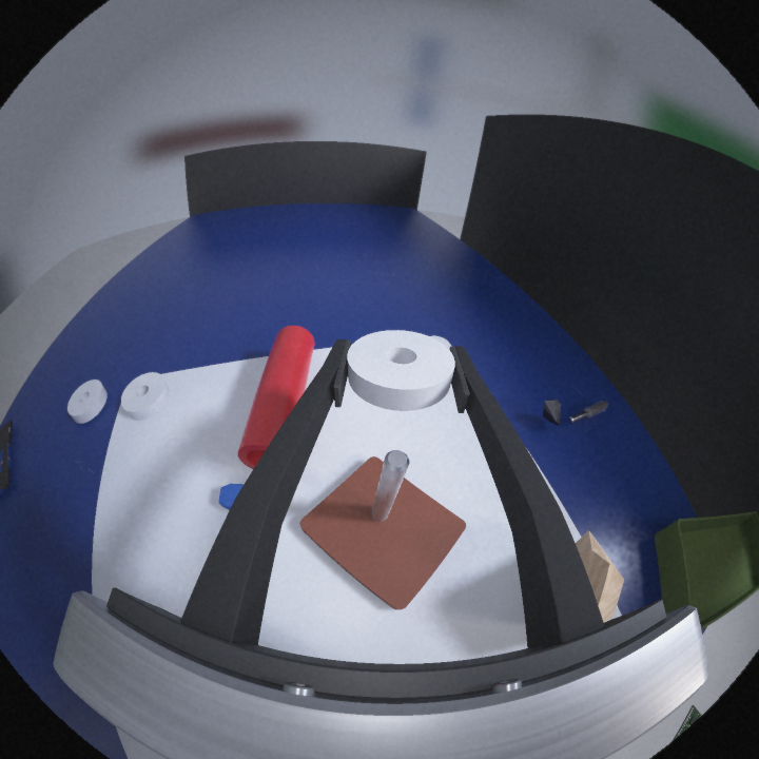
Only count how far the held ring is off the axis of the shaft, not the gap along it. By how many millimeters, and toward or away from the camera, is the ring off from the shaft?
34.5 mm away from the camera.
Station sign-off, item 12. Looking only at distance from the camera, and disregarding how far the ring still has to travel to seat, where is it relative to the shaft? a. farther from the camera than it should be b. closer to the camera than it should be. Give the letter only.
a
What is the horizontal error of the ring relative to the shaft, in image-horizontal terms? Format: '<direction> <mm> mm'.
left 7.1 mm
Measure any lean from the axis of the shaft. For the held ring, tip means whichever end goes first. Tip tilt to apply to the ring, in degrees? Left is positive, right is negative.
+5.7°
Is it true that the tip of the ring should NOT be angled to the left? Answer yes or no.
no
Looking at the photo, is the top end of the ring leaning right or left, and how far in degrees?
Left, 5.7°
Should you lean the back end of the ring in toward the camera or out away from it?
toward
